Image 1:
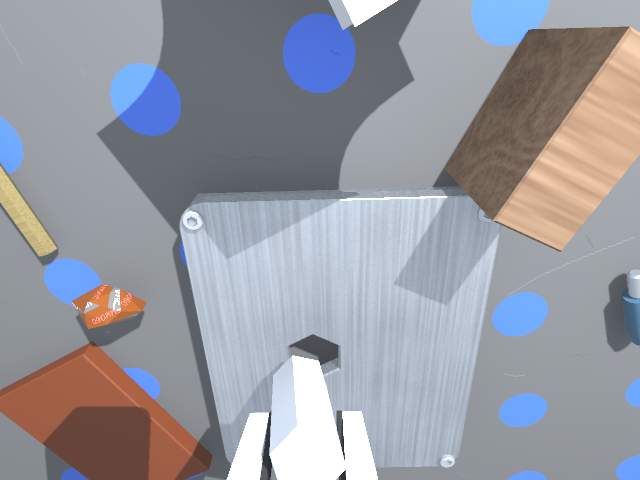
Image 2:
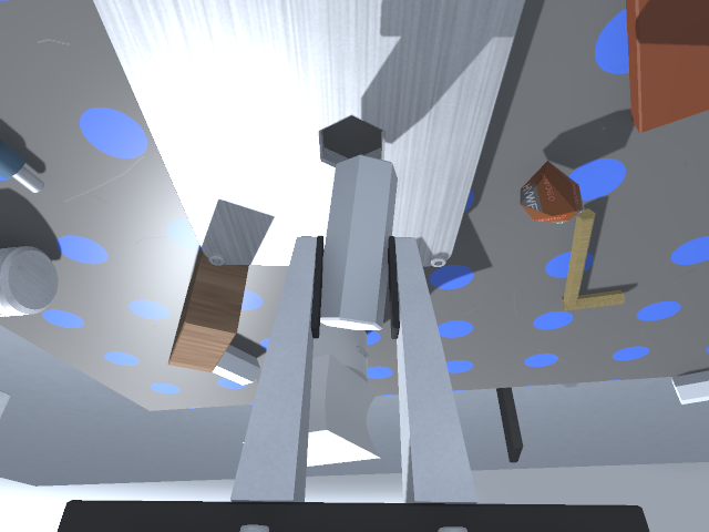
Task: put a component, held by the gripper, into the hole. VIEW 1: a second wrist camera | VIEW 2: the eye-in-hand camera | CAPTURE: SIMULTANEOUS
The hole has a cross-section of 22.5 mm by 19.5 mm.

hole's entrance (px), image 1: (313, 358)
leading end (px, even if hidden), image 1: (299, 379)
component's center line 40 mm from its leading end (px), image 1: (306, 443)
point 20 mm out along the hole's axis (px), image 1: (312, 399)
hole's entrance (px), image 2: (352, 146)
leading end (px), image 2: (367, 169)
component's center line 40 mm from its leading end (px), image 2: (352, 295)
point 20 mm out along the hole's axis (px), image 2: (351, 190)
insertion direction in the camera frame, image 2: [0.01, -0.81, 0.59]
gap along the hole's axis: 1.1 cm
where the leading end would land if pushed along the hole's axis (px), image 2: (367, 146)
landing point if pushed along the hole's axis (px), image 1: (301, 358)

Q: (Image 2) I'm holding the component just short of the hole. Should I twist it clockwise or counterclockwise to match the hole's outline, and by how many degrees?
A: Clockwise, 13 degrees.

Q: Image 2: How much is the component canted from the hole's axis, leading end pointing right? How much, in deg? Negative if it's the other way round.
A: 6

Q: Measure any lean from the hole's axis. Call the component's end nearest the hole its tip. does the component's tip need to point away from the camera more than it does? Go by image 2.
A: yes

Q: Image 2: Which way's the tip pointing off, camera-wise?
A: Toward the camera.

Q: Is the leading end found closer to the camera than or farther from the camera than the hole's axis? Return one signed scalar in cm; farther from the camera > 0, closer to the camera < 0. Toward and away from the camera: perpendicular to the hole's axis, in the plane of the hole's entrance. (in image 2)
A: 0.0

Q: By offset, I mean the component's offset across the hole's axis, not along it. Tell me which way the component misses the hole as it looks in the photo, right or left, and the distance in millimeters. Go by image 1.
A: Left, 5 millimeters

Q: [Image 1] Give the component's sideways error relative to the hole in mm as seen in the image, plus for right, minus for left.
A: -5 mm
